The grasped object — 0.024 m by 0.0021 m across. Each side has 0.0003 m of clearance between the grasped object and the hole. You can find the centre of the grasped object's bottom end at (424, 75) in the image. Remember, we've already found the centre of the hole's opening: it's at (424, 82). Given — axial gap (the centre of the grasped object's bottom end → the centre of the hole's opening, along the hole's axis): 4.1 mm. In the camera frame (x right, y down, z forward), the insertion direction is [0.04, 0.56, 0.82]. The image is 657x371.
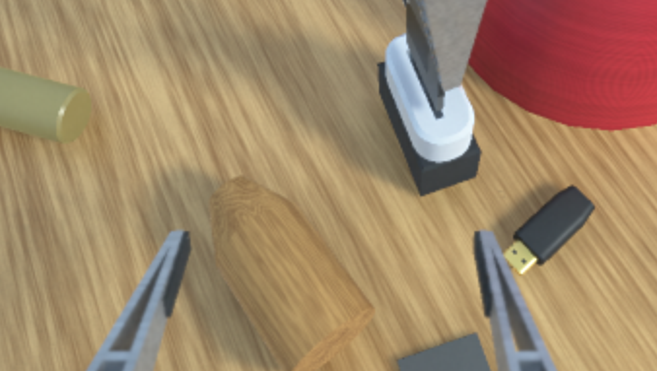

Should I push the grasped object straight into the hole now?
Yes. It's lined up and straight, so push it straight in.
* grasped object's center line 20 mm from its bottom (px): (425, 39)
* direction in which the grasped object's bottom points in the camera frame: [0.04, 0.56, 0.83]
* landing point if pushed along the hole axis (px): (424, 82)
